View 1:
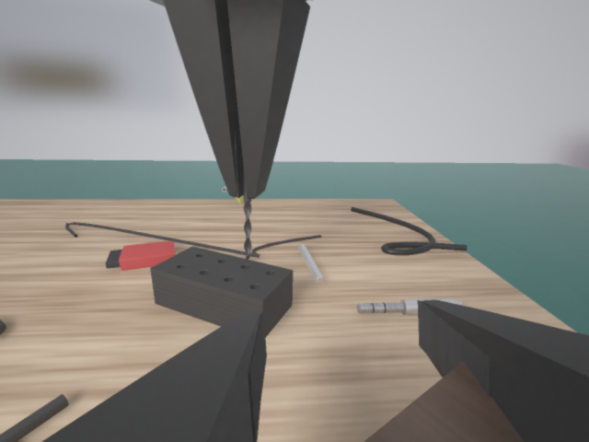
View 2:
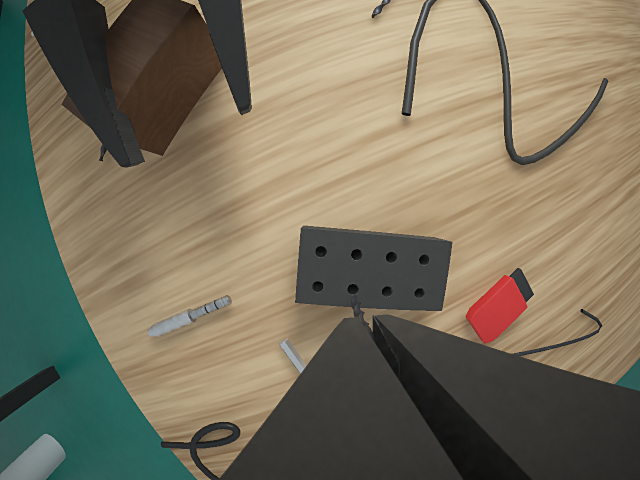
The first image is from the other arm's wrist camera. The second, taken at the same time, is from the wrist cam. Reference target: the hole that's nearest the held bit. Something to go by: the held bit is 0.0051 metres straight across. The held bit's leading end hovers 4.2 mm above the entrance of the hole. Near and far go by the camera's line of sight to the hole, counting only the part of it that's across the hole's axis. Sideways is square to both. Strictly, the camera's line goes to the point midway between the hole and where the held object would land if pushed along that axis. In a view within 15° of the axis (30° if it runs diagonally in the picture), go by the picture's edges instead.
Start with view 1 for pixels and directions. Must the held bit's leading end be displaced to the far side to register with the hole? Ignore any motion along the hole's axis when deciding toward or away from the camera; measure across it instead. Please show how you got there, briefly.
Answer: View 1: leading end at [247, 258], hole at [245, 266]
View 2: leading end at [354, 299], hole at [352, 289]
Let g be the gap along the axis, d the offset away from view 1's camera, and s the offset to the right in view 1
s ≈ 1.6 mm
In view 1 it looks 5.4 mm out along the axis: 0.89 g + 0.46 d = 5.4
In view 2 it looks 4.9 mm out along the axis: 0.28 g + 0.96 d + 0.08 s = 4.9
Solving: g = 4.1 mm, d = 3.8 mm
So: no
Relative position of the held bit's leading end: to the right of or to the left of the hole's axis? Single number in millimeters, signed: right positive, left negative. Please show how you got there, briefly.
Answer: Leading end at [247, 258], hole at [245, 266]
Gap along the axis ≈ 4.2 mm
Pushed straight in, it lands at [247, 263]
Its miss has a component of 2.5 px right
Scale that way ≈ 1.53 px/mm
Offset = 2.5 / 1.53 = 1.6 mm
So: 1.6
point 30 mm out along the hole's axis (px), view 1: [244, 223]
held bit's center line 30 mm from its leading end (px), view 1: [247, 214]
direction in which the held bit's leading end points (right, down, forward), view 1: [-0.04, 0.95, 0.30]
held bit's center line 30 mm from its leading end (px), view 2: [362, 322]
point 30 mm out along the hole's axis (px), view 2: [360, 307]
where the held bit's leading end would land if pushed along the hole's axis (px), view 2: [353, 296]
